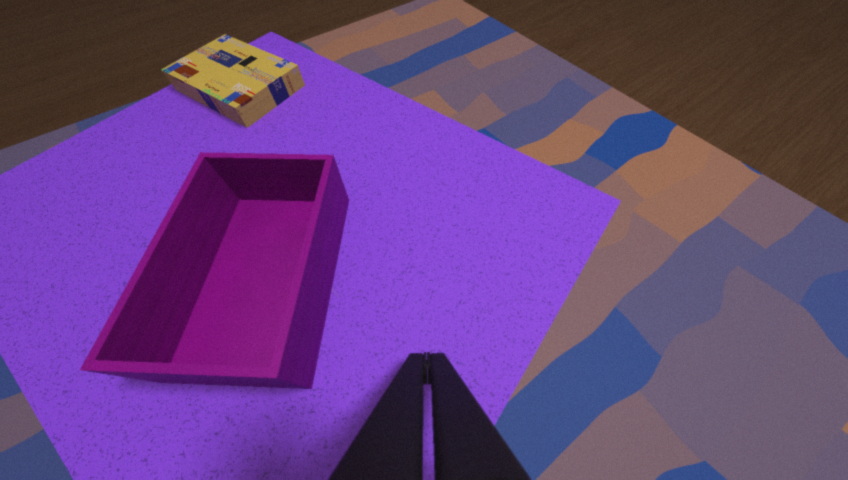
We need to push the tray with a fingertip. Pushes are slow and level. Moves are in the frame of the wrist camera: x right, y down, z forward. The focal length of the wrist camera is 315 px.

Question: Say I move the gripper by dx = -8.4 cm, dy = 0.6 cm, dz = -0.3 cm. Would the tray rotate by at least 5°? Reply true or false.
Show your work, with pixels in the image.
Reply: The push goes from [426, 361] to [253, 376].
In the image, it goes mostly left.
The center of mass is at [256, 266].
The push's line passes below the center of mass.
Pushing left, below the center of mass, turns it clockwise.
Answer: true

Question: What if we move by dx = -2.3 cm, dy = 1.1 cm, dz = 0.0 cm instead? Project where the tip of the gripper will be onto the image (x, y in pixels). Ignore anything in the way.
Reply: [379, 382]

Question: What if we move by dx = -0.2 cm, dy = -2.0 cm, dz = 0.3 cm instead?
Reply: [423, 318]
